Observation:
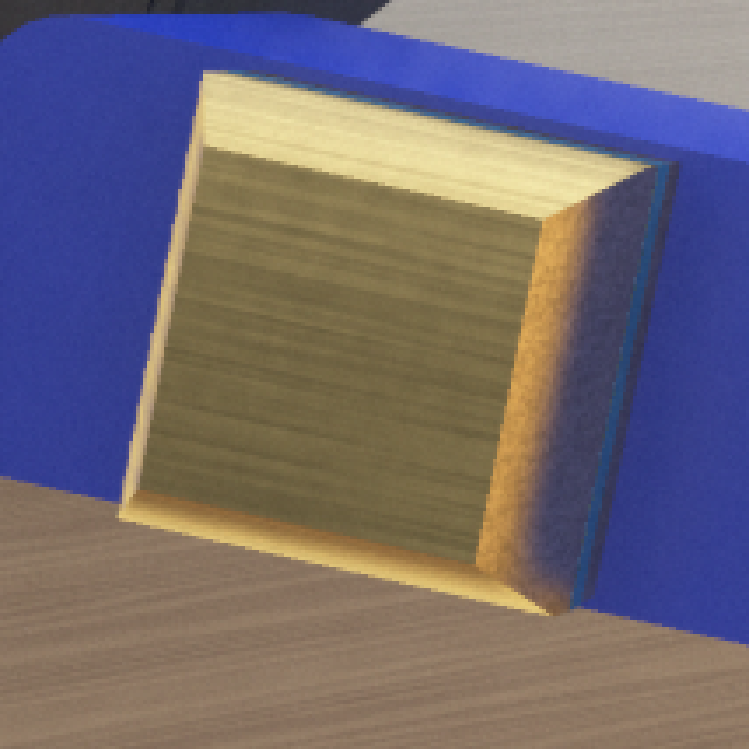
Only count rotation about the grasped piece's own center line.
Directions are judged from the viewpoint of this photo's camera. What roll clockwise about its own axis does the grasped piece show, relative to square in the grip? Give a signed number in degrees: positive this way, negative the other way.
-25

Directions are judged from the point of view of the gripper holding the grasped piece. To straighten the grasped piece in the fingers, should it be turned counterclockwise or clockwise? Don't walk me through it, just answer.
Counterclockwise
